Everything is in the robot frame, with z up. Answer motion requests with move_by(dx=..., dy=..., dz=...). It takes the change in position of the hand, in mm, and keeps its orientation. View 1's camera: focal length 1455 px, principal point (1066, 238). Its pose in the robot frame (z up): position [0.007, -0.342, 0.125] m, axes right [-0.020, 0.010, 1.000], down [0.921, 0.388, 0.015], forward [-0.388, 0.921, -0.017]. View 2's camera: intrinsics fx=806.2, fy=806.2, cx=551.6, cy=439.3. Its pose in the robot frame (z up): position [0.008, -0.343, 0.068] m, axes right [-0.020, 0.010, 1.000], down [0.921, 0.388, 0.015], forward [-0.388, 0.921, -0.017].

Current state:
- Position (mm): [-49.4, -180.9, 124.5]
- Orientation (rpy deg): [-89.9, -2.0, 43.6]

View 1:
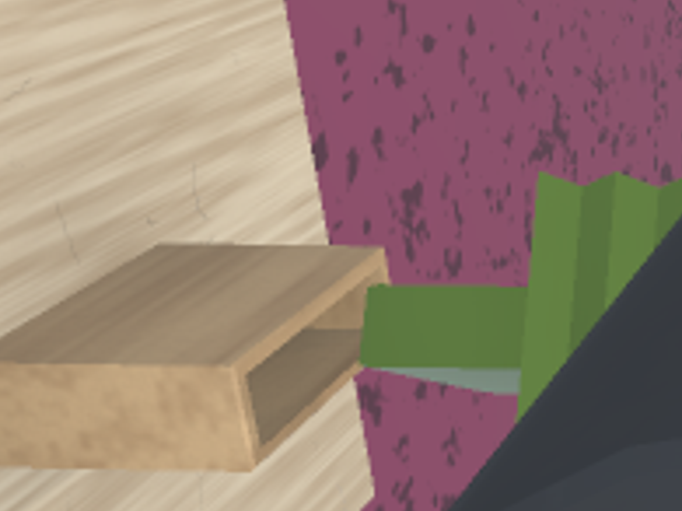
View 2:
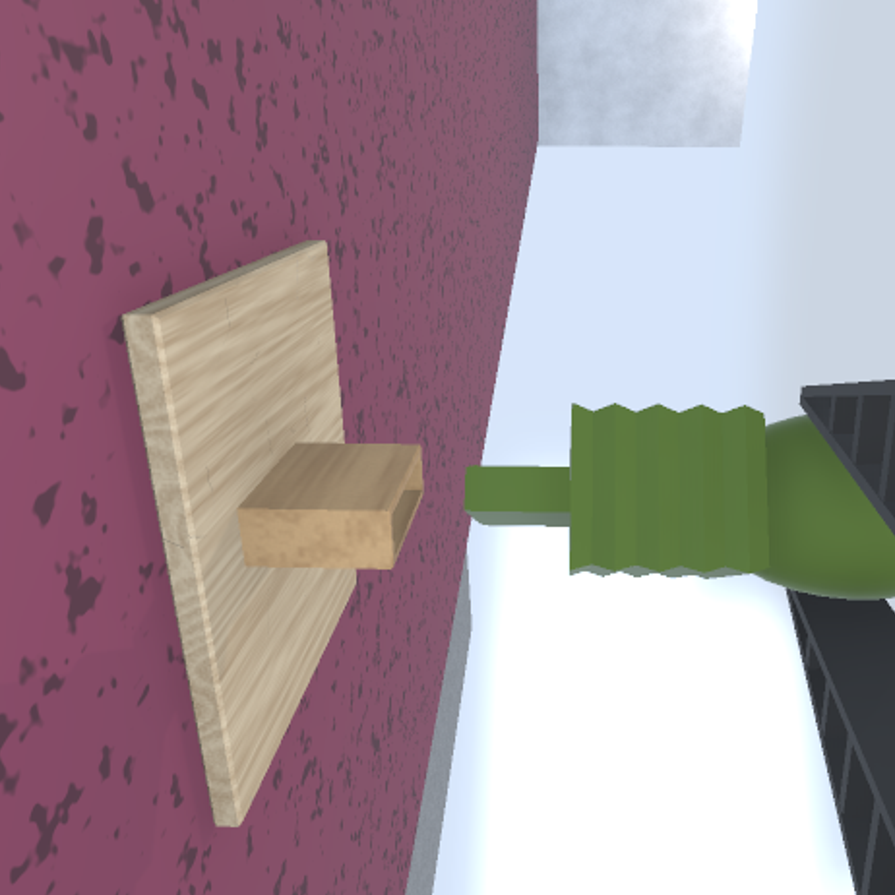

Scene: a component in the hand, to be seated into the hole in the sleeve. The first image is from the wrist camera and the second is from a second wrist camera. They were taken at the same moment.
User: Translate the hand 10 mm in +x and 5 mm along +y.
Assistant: move_by(dx=10.0, dy=5.0, dz=0.0)
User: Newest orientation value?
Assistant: [-89.9, -2.0, 43.6]
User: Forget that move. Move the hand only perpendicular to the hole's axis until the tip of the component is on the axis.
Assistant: move_by(dx=-0.8, dy=5.6, dz=0.0)
